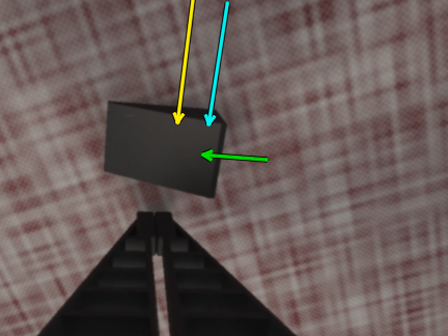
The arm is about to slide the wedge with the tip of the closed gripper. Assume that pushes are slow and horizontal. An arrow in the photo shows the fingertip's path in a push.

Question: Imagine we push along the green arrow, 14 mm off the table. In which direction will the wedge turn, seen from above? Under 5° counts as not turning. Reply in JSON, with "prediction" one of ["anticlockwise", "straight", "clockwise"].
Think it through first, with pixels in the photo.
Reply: The push goes from (266, 159) to (203, 154).
In the photo, it goes mostly left.
The center of mass is at (173, 146). Projected to the push's height, it's at (174, 152).
The push's line passes through the center of mass.
Pushing left, through the center of mass, slides it with almost no turn.
Answer: {"prediction": "straight"}
